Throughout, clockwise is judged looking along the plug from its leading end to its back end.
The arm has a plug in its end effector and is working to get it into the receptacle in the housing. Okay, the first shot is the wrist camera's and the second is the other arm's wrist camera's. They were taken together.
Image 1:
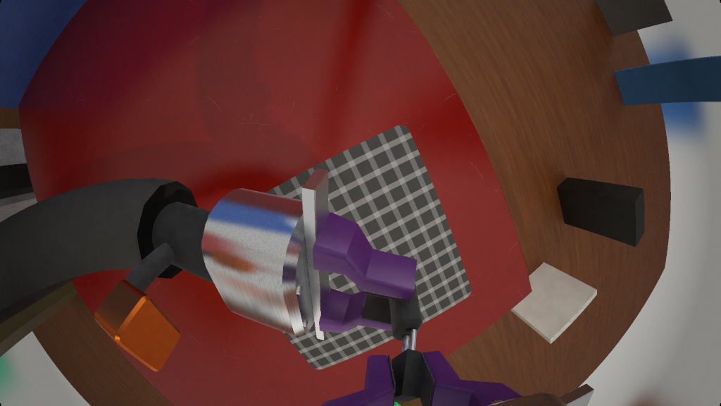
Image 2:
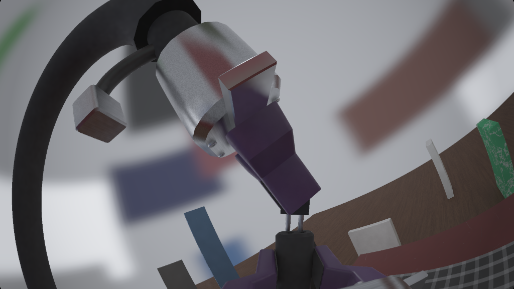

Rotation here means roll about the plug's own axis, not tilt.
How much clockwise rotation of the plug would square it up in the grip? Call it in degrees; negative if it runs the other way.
17.9
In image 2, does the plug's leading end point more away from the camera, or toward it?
Away
